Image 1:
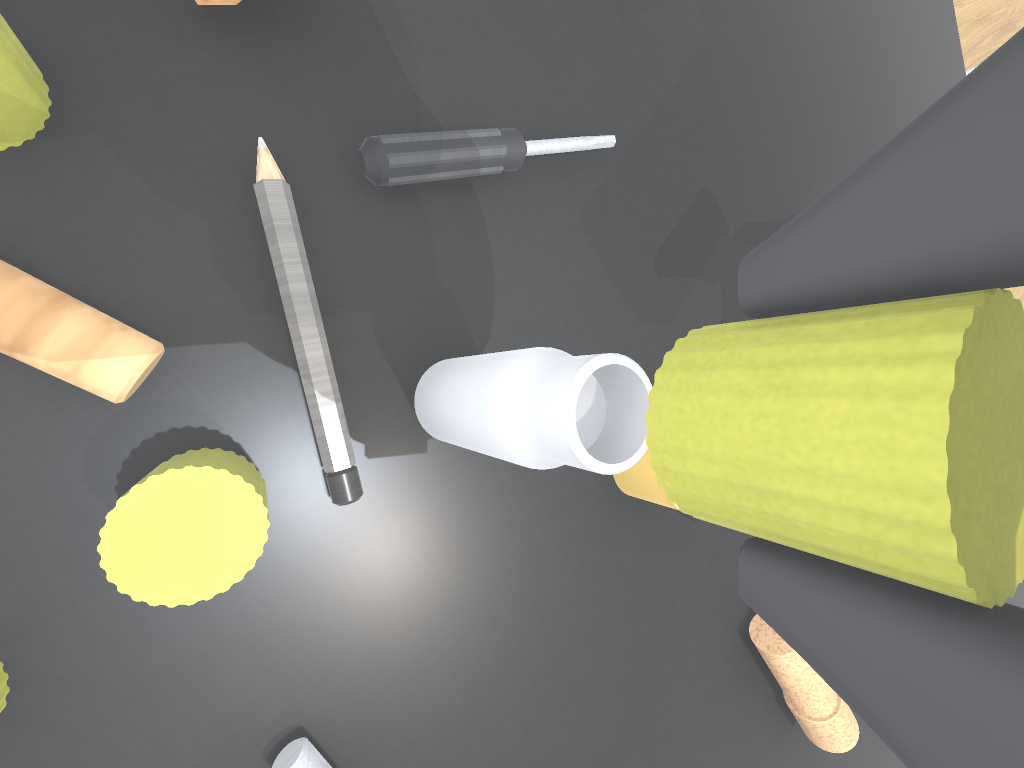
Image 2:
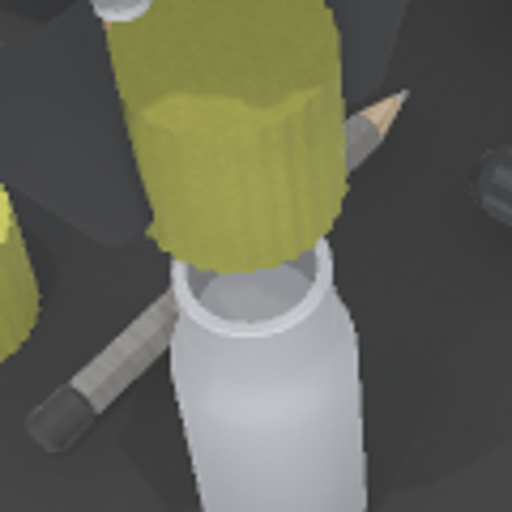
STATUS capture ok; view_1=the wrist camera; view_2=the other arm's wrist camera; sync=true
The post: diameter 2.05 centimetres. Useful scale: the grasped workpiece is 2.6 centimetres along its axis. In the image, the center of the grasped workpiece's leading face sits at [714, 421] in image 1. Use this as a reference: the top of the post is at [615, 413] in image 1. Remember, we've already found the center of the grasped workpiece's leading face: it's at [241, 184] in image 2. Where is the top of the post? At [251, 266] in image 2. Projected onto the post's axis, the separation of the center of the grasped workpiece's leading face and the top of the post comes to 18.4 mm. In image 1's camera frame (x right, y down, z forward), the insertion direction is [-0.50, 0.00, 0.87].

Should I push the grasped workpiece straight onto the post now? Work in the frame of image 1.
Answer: Yes. It's lined up and straight, so slide it straight on.
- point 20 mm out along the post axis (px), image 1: [723, 423]
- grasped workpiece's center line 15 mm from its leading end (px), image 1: [844, 432]
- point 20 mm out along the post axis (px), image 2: [238, 175]
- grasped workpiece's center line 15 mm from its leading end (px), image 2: [230, 108]
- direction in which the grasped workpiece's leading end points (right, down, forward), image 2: [-0.02, 0.60, 0.80]
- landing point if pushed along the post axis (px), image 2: [253, 267]
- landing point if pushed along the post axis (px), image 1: [616, 413]
